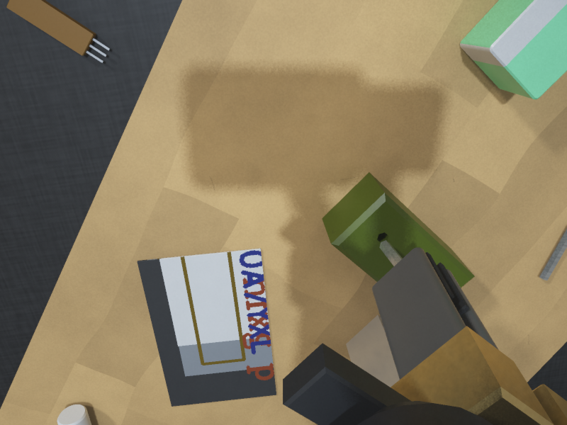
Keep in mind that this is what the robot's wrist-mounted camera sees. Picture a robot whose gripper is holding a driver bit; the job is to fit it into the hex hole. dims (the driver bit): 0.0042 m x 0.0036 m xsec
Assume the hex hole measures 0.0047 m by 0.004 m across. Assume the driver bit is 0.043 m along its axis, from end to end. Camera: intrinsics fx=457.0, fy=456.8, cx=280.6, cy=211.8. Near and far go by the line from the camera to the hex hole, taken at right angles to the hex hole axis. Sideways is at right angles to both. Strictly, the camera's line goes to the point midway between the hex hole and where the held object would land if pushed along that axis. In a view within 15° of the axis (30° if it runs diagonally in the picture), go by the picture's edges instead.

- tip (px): (384, 245)
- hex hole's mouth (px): (382, 237)
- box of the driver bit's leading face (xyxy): [379, 240, 389, 249]
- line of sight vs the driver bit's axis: 33.2 degrees
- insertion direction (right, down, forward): [-0.07, -0.40, 0.91]
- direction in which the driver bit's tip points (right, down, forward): [-0.14, -0.37, 0.92]
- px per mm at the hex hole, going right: 2.7
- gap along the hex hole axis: 4.5 mm
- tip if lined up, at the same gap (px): (386, 243)
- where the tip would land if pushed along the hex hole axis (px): (381, 239)
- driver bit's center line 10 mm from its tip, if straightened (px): (392, 258)
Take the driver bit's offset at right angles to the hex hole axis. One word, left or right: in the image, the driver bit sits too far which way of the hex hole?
left
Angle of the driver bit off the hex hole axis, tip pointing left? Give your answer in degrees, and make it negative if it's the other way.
4.6
